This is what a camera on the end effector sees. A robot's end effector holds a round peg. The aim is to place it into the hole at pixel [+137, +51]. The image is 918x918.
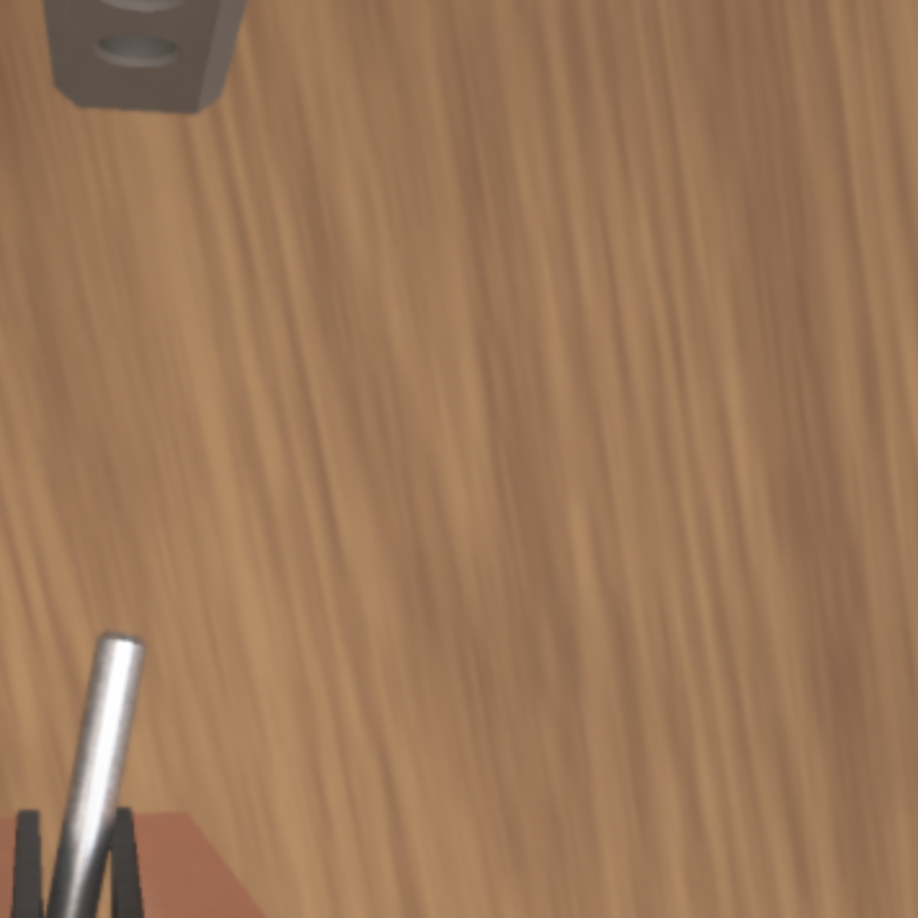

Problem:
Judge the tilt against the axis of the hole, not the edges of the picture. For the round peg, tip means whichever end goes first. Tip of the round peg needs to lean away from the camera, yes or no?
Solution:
No
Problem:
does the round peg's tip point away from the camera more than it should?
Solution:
yes
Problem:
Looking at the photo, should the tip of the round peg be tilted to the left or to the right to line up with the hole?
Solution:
To the left.
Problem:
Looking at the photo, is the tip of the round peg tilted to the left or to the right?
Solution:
To the right.
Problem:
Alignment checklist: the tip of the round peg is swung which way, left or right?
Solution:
right
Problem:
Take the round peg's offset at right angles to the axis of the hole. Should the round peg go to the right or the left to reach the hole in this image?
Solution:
The left
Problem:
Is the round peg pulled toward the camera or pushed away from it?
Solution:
pushed
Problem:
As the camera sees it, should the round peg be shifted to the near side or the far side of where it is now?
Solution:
the near side
